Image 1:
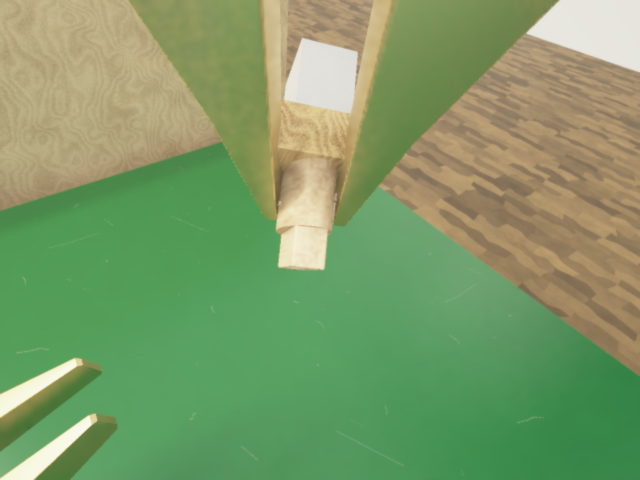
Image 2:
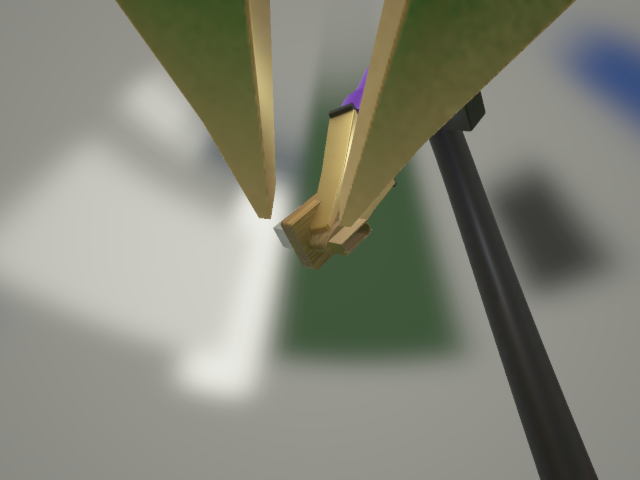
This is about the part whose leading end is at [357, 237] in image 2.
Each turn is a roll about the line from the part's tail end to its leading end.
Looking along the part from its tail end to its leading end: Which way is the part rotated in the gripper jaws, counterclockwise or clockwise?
Counterclockwise
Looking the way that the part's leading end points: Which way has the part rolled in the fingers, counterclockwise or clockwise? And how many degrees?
Counterclockwise, 12°
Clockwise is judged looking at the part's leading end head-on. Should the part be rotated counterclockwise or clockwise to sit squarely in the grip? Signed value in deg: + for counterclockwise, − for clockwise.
+12
